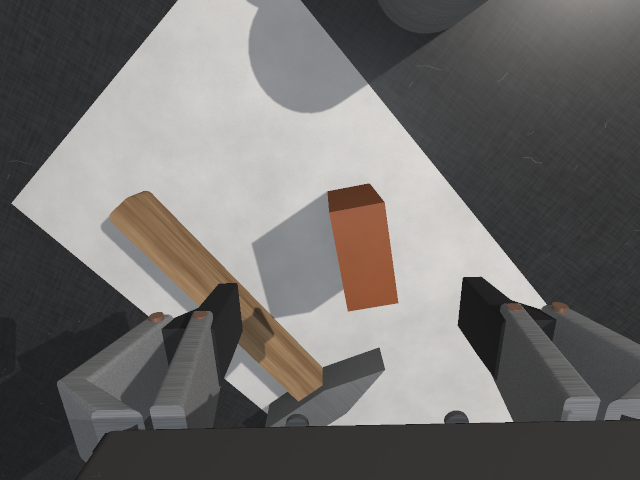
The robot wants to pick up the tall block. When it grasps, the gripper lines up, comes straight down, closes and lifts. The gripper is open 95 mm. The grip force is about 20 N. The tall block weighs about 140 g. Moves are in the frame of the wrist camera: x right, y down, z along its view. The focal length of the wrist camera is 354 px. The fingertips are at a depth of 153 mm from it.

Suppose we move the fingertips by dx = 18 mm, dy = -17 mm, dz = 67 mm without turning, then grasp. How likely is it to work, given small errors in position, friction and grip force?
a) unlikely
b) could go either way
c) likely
b
